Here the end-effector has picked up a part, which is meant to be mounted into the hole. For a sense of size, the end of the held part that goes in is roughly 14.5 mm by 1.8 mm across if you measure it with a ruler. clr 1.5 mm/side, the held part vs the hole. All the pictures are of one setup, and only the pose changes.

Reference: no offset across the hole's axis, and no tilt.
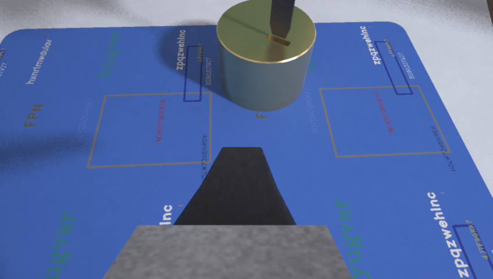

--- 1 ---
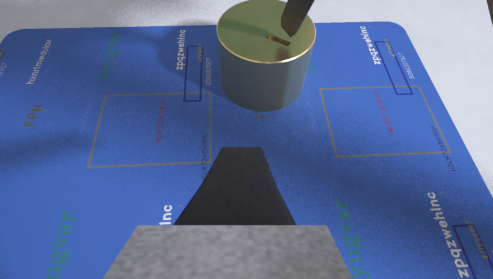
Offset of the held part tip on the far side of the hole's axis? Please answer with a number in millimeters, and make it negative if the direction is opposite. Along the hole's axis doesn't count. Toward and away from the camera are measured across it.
0.7
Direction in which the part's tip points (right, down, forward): [-0.11, 0.17, 0.98]
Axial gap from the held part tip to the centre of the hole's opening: 7.3 mm

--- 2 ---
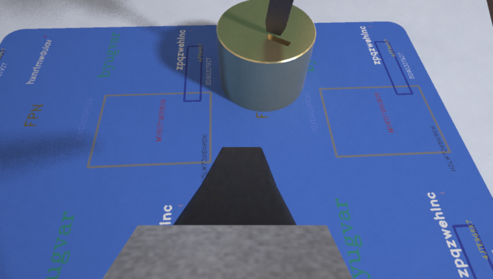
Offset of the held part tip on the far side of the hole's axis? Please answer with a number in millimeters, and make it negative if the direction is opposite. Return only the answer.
4.2
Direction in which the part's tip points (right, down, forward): [-0.11, 0.47, 0.87]
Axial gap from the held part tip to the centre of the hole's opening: 2.0 mm

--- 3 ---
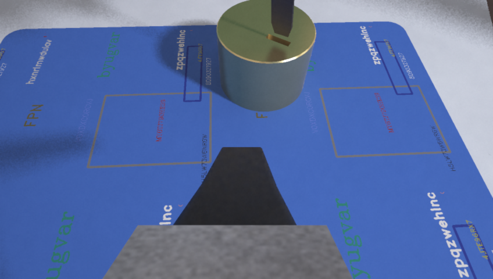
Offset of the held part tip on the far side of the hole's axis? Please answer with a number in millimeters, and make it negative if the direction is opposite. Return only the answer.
-1.8
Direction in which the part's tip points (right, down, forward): [0.07, 0.50, 0.86]
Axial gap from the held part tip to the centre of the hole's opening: 6.2 mm

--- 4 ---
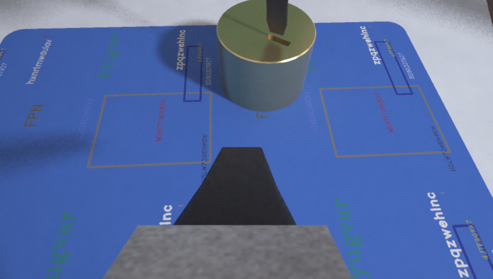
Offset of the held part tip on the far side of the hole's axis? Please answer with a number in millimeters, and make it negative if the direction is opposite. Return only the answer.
0.7
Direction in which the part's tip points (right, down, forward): [0.07, 0.60, 0.80]
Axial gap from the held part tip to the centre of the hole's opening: 5.0 mm

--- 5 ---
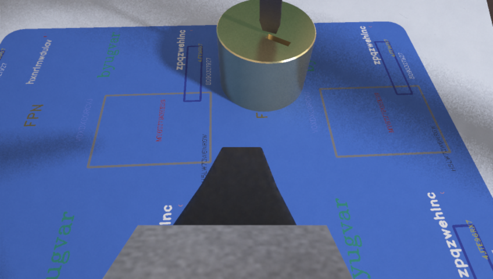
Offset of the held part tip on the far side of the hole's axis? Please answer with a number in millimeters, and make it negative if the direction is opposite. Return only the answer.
4.6
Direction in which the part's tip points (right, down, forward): [0.03, 0.48, 0.87]
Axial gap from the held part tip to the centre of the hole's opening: 2.6 mm
